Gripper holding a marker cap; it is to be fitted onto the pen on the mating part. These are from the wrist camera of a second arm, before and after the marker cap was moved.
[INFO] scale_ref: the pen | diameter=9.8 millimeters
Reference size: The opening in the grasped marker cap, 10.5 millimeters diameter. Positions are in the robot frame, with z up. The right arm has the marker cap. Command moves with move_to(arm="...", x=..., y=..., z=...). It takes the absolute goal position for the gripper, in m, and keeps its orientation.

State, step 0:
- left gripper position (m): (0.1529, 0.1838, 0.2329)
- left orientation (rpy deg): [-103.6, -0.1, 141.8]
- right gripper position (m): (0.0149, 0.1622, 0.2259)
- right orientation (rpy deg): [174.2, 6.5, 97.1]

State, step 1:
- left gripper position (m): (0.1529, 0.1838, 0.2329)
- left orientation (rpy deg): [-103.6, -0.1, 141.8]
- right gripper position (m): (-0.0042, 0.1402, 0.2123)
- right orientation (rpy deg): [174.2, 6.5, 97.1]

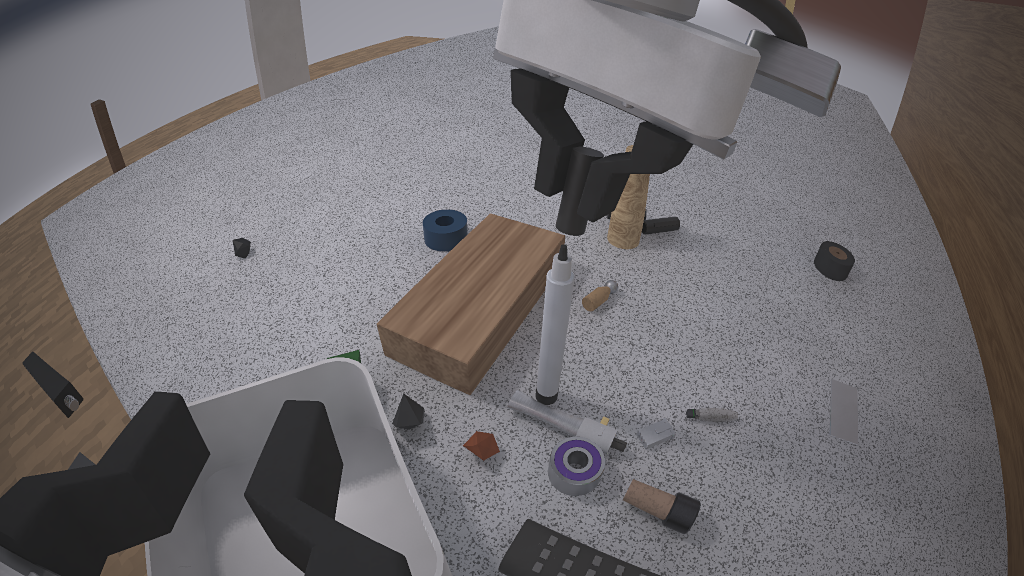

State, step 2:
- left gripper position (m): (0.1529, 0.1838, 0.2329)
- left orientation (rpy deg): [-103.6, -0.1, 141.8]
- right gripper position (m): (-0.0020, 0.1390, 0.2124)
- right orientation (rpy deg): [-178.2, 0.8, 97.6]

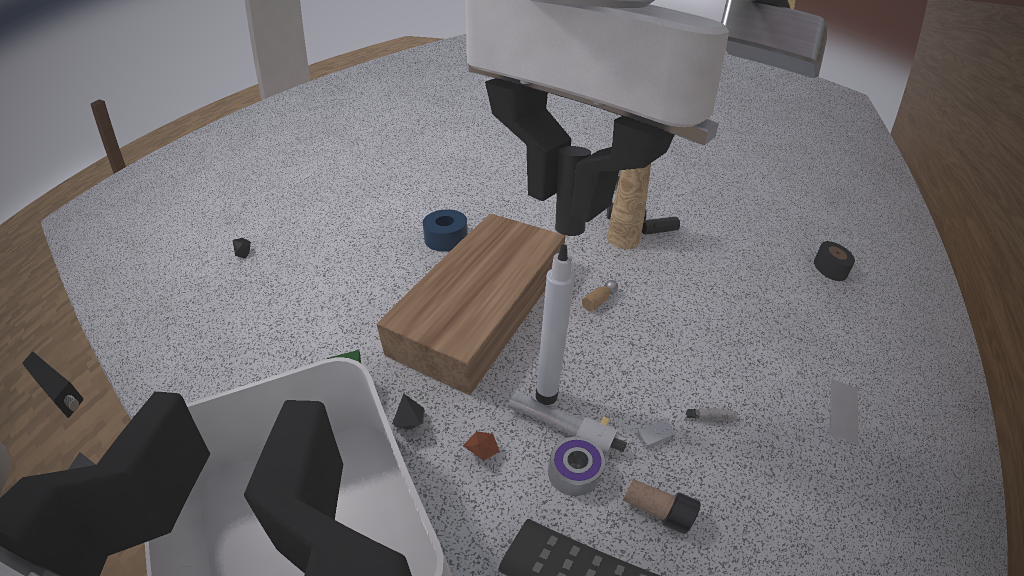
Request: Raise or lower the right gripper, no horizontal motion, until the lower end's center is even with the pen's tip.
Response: move_to(arm="right", x=-0.0020, y=0.1390, z=0.2050)

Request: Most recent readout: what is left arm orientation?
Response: [-103.6, -0.1, 141.8]

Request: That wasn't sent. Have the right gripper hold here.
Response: move_to(arm="right", x=-0.0020, y=0.1390, z=0.2124)
